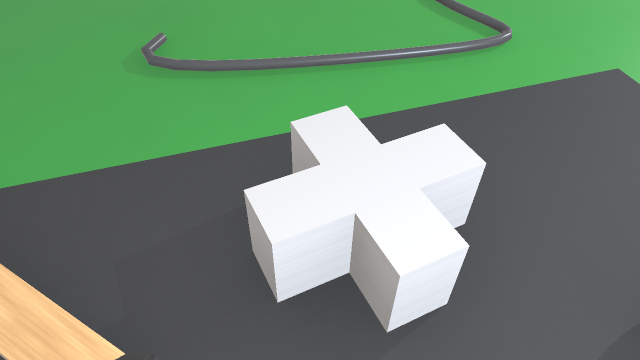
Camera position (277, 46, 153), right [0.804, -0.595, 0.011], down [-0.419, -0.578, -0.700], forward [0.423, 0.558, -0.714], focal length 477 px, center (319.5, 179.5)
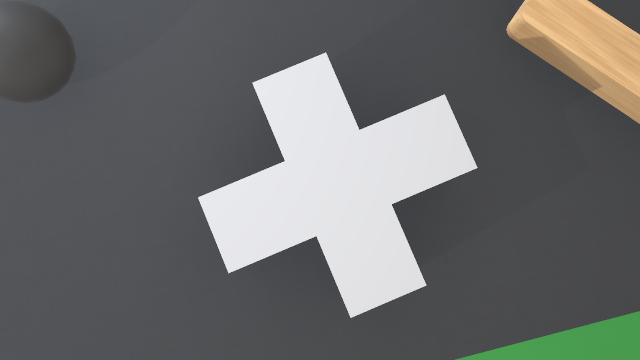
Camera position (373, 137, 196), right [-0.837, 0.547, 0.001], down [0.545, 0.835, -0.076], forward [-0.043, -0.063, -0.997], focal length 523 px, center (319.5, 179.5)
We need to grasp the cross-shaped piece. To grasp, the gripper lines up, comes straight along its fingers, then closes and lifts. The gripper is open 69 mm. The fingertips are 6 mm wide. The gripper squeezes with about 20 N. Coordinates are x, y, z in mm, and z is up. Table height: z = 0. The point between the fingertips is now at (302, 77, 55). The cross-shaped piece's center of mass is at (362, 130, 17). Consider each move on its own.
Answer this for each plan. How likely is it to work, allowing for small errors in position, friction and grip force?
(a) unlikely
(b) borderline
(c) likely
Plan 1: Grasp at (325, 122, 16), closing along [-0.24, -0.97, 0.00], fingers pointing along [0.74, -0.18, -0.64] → b
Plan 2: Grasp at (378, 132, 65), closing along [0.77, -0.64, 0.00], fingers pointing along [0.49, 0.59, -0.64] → a
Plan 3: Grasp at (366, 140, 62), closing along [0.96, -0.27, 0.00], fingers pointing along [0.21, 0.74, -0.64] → a
